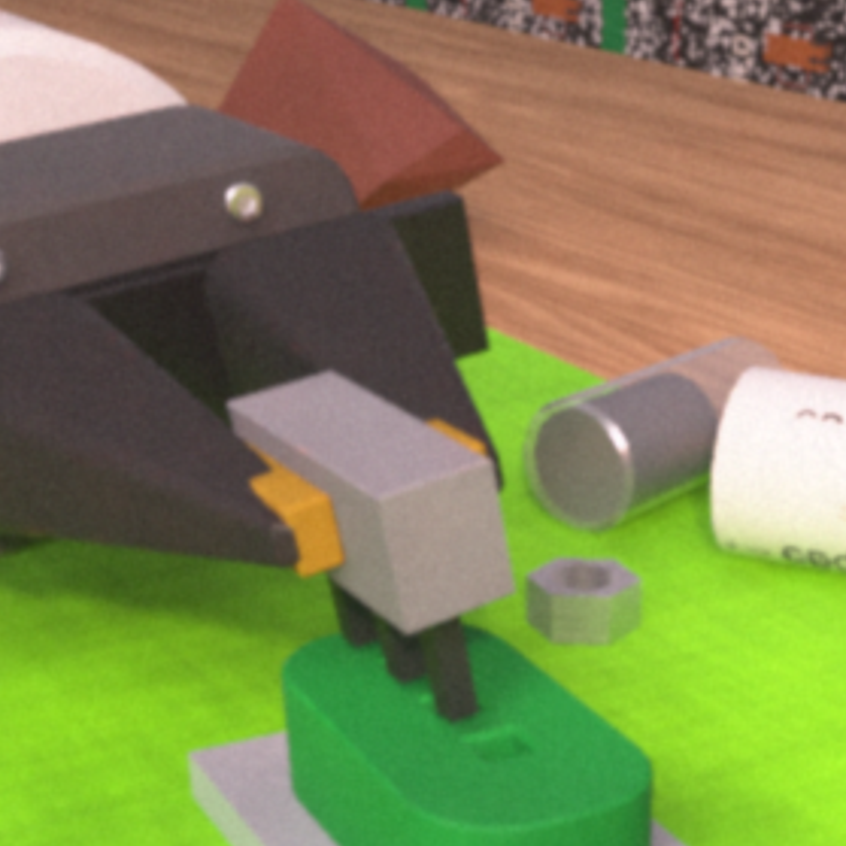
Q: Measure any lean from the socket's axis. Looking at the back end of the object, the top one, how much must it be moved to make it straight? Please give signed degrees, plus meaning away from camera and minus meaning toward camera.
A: +4°
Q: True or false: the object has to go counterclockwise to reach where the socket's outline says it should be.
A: False.
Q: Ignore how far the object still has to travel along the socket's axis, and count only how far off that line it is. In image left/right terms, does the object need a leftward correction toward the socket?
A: No
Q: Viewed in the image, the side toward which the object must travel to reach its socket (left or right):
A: Right
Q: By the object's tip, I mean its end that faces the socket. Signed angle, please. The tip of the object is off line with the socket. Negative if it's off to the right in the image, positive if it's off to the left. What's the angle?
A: -8°
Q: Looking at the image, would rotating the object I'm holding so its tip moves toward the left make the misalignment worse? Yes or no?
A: No
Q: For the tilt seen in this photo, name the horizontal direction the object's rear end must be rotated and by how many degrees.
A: Right, 8°
